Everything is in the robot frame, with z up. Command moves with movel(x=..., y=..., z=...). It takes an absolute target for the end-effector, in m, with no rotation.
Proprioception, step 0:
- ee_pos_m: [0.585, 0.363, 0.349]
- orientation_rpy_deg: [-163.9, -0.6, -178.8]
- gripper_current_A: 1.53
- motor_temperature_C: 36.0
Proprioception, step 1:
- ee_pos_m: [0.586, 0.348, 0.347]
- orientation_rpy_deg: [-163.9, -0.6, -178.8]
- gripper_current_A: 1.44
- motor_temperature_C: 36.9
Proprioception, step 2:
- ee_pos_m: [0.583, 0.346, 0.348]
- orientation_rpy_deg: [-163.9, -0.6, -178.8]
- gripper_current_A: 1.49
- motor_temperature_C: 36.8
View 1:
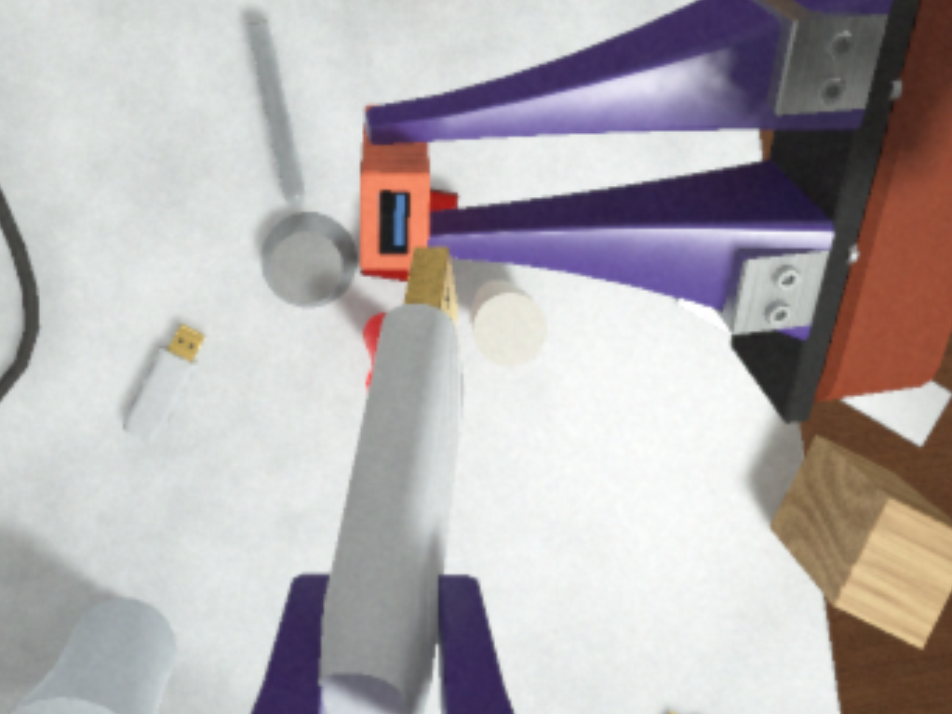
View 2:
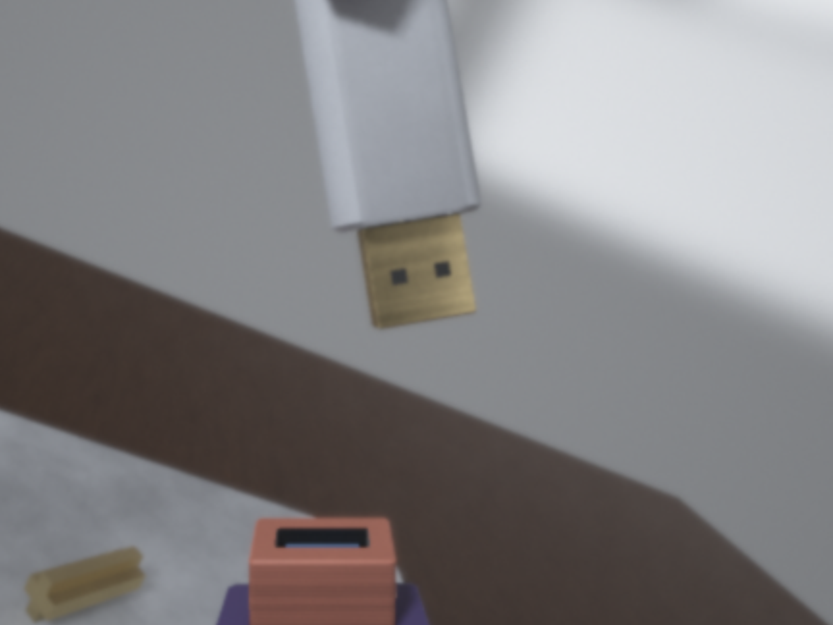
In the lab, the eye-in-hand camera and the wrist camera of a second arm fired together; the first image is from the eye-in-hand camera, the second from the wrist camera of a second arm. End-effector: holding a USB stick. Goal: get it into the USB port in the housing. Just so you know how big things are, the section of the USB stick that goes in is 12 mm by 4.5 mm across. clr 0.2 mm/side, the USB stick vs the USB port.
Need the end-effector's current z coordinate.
0.348 m
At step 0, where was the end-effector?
[0.585, 0.363, 0.349]
